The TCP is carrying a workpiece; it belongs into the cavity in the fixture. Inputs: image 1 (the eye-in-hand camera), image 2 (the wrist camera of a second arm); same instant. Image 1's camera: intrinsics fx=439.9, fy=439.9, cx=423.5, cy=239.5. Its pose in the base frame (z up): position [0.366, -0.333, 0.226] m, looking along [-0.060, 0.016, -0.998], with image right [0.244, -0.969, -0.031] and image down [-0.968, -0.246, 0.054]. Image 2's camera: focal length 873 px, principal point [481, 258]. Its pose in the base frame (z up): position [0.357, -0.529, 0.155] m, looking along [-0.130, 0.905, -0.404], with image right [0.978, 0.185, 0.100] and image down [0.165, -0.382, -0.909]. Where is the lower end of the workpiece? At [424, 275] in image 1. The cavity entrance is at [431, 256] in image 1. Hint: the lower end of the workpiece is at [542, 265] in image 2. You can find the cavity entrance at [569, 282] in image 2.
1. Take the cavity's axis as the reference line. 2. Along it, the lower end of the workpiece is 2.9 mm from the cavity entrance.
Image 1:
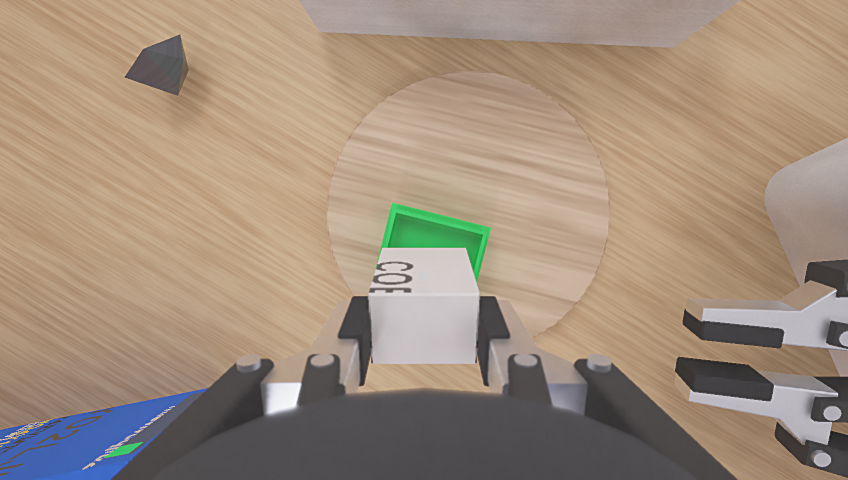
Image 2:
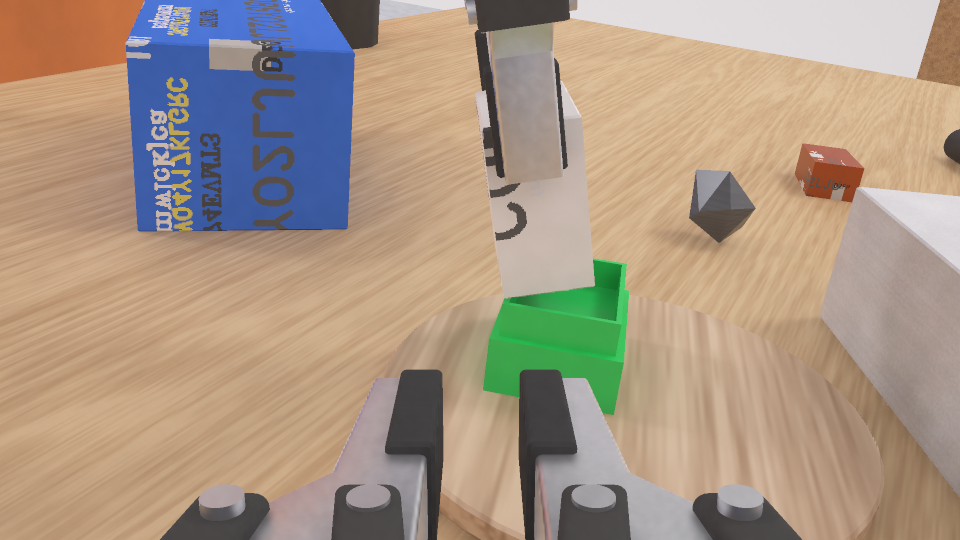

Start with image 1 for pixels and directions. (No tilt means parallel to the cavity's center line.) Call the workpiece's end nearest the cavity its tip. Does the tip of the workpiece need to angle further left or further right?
Further right
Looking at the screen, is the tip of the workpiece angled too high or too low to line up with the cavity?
Too high
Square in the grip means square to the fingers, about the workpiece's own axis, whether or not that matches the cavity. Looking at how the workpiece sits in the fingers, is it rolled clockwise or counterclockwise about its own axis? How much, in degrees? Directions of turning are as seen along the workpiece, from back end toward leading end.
0 deg
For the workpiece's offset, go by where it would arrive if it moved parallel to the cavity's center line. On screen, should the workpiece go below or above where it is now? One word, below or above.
above
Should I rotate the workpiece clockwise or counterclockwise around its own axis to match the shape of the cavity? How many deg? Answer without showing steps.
14 deg clockwise
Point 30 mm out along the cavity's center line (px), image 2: [587, 165]
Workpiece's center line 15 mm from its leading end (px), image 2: [535, 209]
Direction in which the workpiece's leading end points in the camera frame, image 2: [0.13, 0.89, 0.44]
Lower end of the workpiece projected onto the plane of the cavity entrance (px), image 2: [540, 276]
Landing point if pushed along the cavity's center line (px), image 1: [424, 274]
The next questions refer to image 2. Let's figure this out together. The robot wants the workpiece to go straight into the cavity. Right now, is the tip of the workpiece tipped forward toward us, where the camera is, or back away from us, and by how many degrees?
Back away from us, 4 degrees.
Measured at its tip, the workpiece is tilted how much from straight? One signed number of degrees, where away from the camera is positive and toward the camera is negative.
+4°
